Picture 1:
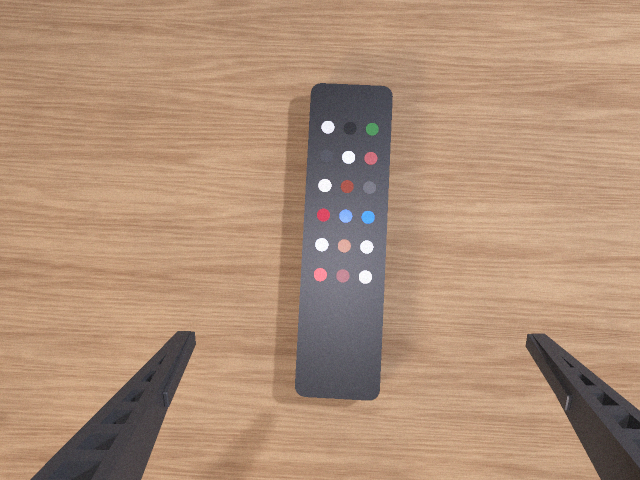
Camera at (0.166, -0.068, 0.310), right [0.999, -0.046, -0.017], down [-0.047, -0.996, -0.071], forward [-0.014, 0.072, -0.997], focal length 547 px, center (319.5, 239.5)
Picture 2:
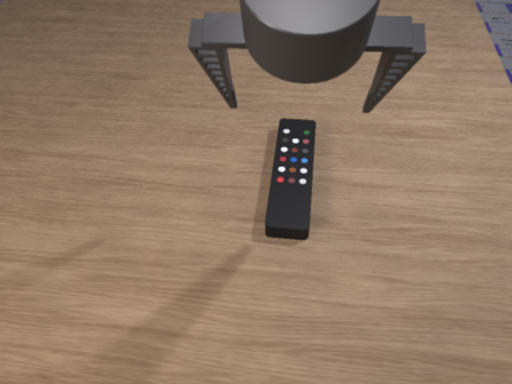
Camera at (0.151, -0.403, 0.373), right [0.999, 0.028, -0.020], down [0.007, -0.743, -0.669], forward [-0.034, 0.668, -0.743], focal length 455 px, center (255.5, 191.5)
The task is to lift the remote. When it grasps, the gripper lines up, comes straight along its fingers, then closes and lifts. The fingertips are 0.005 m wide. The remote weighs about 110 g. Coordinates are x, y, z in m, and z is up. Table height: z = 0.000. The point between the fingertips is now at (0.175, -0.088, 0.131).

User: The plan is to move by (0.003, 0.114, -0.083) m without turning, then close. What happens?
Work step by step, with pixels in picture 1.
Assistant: Open fingertips: (237, 86) and (455, 85)
Their height above the table: 0.047 m
Way in: clear.
Between the pads: nothing. They close 0.031 m short of it.
Answer: The fingers miss it, and close on air.

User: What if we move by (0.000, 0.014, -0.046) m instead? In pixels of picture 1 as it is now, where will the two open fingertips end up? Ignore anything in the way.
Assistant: (221, 292) and (483, 293)

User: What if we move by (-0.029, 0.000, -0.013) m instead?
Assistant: (121, 337) and (427, 339)

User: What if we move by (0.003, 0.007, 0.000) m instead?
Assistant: (204, 314) and (534, 316)

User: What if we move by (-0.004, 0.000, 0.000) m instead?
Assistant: (184, 338) and (514, 340)
